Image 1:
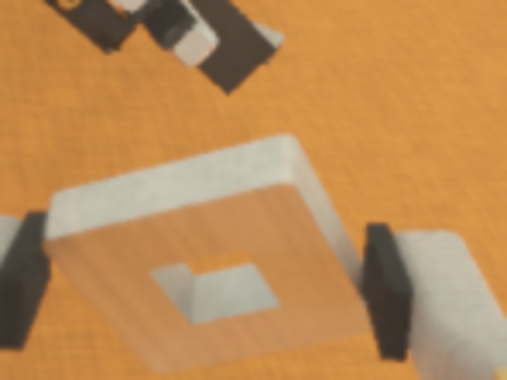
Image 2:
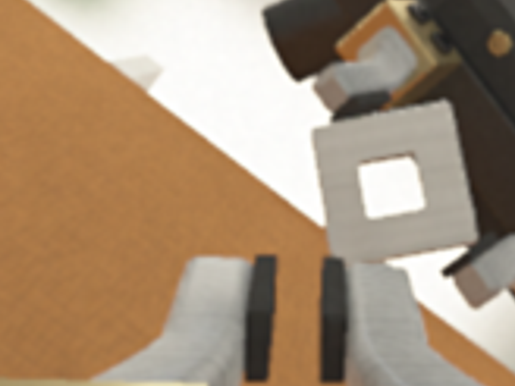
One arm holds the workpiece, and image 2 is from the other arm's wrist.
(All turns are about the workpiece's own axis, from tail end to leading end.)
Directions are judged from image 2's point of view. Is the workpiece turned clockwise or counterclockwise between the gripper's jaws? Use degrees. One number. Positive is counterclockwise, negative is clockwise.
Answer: -25
